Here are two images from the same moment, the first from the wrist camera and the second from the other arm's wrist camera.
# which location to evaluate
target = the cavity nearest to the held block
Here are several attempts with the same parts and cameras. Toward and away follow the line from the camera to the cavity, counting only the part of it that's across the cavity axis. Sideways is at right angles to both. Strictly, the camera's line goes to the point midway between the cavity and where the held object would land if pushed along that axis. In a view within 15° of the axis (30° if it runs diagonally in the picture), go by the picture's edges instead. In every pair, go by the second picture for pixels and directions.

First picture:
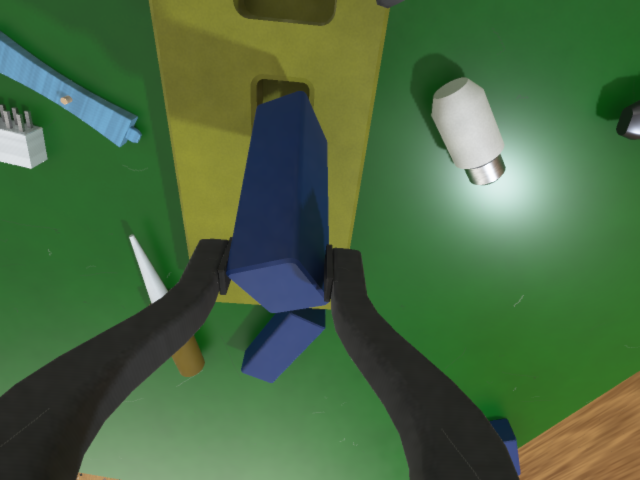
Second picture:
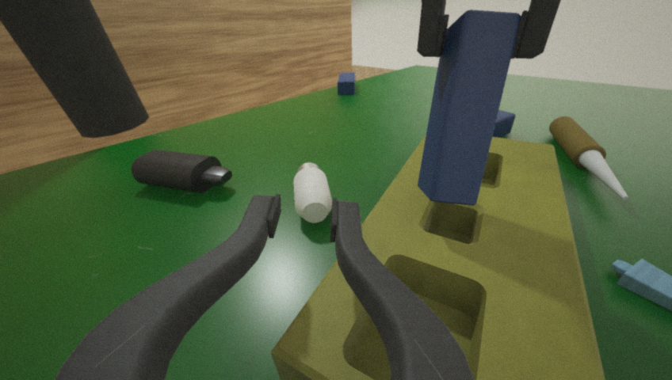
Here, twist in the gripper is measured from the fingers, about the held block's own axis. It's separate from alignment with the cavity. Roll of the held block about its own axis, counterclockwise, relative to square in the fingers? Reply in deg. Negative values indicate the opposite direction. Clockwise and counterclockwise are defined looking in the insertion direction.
25
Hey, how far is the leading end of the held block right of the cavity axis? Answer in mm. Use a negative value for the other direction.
-5
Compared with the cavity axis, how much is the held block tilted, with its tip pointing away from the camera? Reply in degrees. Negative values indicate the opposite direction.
-19
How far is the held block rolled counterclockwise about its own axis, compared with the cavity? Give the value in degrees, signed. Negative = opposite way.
25

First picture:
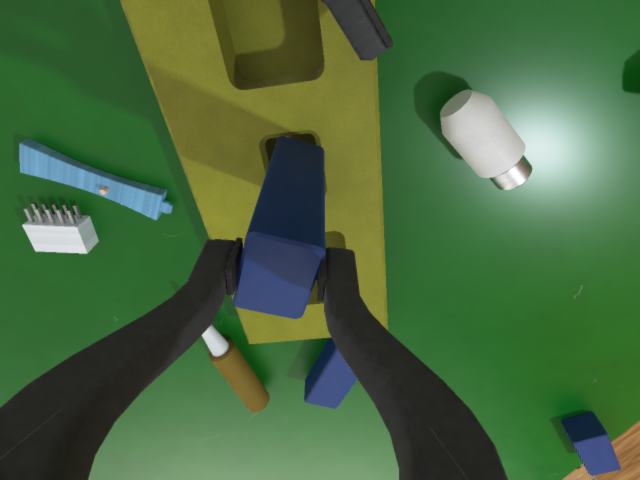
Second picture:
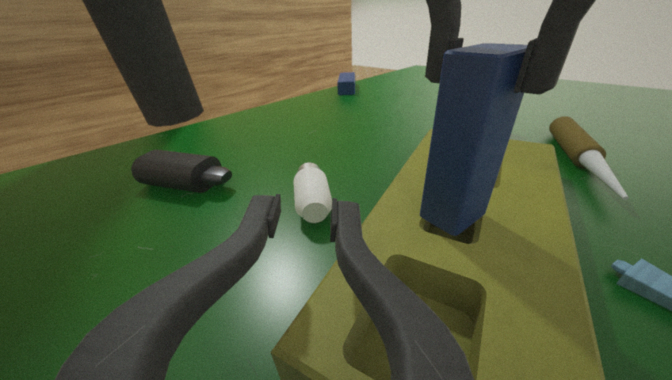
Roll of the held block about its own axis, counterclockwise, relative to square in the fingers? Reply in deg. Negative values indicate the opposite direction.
-11
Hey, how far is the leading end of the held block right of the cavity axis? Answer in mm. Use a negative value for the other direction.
0
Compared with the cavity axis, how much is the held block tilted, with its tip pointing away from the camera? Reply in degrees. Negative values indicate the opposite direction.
0
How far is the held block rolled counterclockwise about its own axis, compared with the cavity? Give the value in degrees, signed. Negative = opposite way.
-24

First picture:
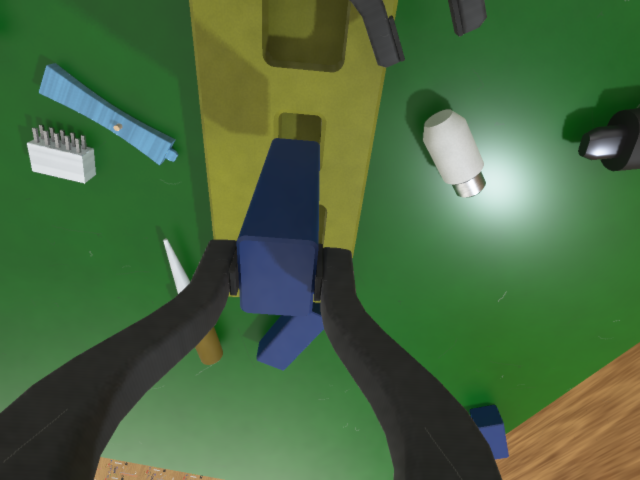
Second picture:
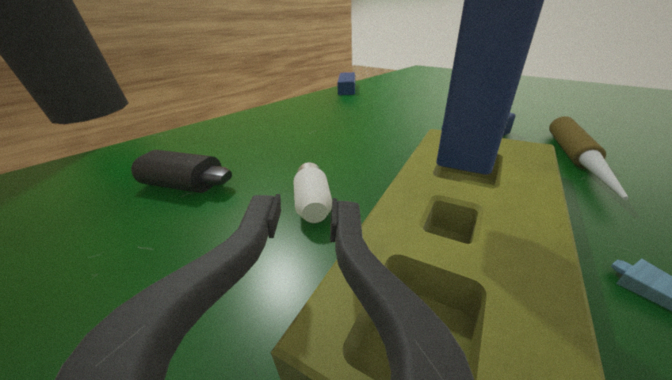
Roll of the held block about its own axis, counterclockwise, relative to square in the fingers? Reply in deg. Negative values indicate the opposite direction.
0
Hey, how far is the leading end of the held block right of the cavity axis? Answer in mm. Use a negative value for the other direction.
0
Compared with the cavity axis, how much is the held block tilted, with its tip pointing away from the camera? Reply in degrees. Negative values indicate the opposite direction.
0
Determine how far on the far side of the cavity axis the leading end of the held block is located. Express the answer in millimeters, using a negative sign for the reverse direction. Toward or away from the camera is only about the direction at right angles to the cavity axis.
0
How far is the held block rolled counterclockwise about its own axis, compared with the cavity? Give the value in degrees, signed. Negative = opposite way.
0

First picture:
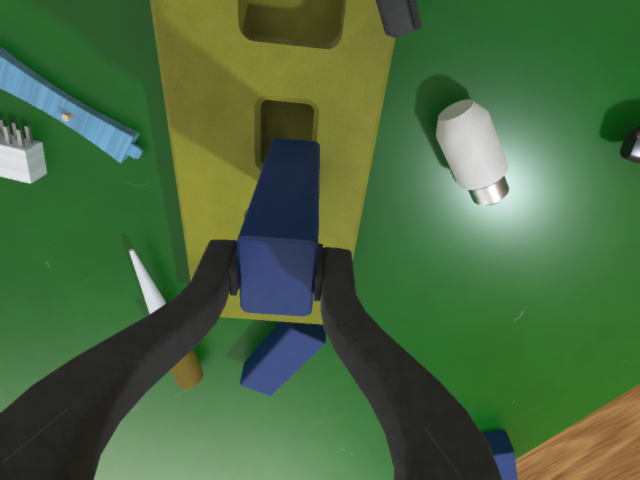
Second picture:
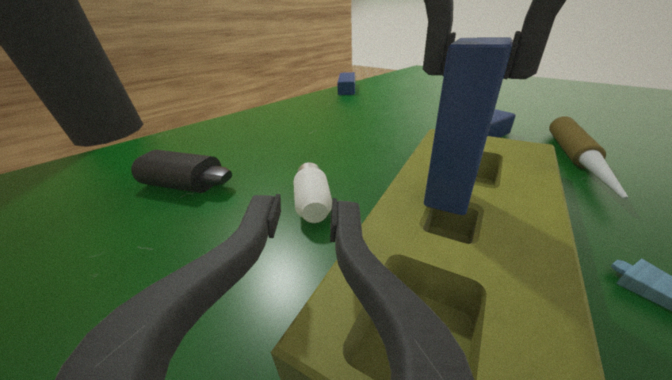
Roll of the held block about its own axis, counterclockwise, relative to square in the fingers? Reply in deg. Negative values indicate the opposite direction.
0
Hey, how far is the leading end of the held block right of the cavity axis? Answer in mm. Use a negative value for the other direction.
-4
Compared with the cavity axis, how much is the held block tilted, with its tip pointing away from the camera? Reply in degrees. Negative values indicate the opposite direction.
0
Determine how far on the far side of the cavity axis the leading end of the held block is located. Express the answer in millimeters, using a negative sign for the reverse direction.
12
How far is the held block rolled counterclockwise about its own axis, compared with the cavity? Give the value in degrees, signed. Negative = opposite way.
1

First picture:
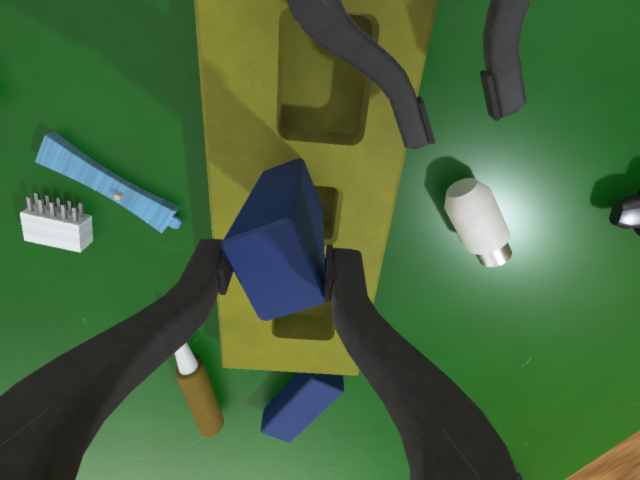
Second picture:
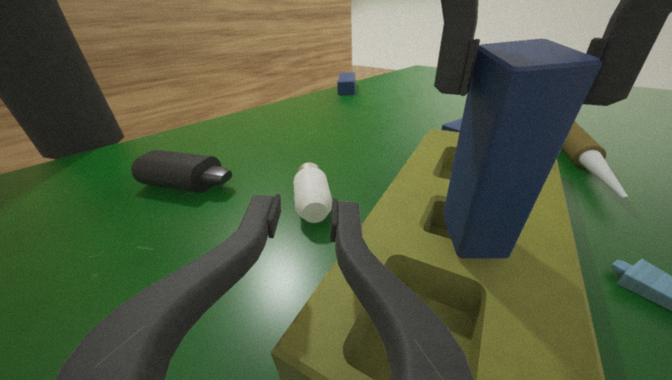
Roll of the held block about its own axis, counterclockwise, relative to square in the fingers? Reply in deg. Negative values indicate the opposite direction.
25
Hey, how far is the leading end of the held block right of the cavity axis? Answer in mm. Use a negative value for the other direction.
10
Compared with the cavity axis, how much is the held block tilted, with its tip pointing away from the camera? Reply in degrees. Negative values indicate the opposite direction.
6
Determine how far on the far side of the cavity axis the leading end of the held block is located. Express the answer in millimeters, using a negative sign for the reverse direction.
-12
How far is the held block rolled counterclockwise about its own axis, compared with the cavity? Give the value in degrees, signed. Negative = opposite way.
25

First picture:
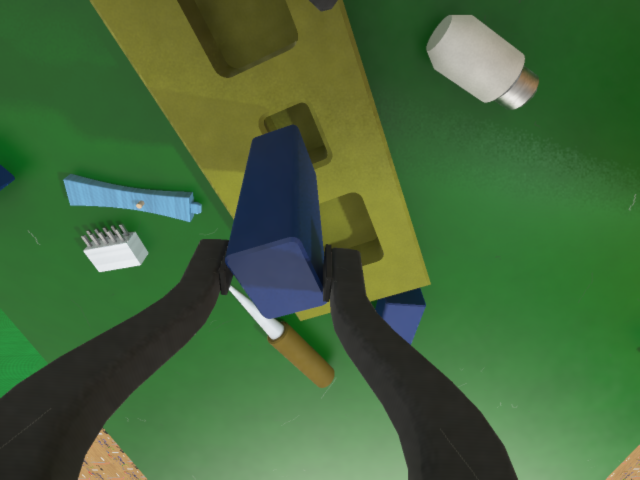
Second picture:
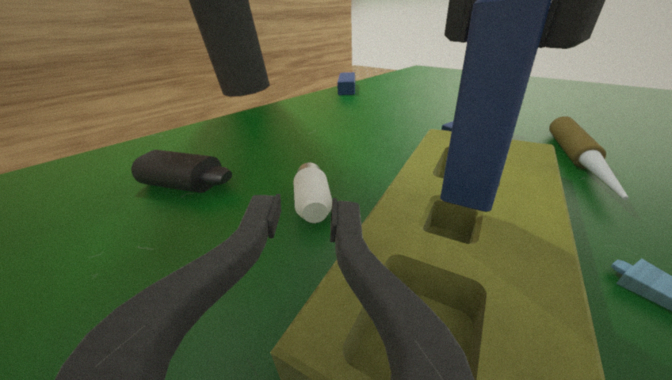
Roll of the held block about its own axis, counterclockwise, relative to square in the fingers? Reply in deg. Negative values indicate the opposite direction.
23
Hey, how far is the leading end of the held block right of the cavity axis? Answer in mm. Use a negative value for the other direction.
4
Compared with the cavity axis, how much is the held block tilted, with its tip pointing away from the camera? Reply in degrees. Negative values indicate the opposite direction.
-4
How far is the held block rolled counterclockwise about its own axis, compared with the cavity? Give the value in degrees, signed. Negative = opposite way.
-4
